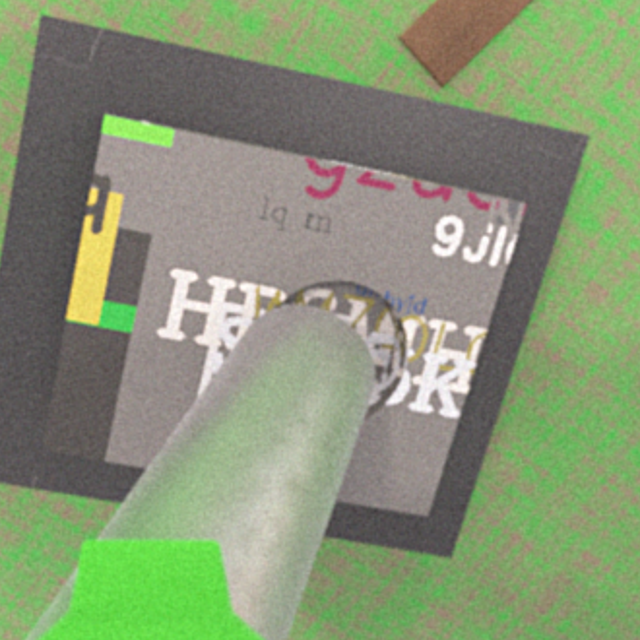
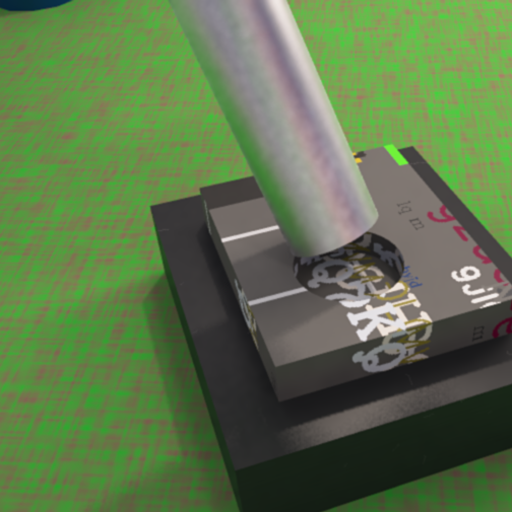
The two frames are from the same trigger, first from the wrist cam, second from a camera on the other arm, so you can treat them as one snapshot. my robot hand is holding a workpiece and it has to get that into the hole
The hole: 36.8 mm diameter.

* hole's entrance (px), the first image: [331, 356]
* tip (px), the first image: [304, 368]
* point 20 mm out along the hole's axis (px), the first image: [356, 386]
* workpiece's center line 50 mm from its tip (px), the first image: [235, 500]
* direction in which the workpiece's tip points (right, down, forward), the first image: [0.40, -0.38, 0.83]
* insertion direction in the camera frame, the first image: [-0.04, -0.24, 0.97]
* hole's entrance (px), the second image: [348, 263]
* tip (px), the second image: [333, 232]
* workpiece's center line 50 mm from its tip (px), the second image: [269, 91]
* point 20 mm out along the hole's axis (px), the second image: [348, 214]
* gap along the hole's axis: 7.9 mm
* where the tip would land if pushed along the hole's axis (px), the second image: [334, 250]
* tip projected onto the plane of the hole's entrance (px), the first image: [296, 357]
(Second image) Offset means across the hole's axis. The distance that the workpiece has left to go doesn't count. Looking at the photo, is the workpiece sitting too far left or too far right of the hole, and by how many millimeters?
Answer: Too far left, 4.6 mm
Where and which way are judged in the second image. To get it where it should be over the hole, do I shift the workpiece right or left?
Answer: right
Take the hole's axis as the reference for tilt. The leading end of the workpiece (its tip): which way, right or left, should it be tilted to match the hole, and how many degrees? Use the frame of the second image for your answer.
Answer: Left, 22°
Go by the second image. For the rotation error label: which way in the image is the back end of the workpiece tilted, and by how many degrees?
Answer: Left, 22°
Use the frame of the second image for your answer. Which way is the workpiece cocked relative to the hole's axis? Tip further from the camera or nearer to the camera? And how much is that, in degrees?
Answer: nearer, 18 deg
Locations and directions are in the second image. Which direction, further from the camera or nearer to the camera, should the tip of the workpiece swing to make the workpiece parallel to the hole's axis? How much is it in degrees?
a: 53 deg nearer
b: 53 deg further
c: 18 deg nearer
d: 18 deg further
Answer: d
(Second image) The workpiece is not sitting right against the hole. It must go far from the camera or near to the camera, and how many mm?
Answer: Near to the camera, by 6.9 mm.
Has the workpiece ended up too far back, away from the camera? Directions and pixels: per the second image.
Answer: Yes
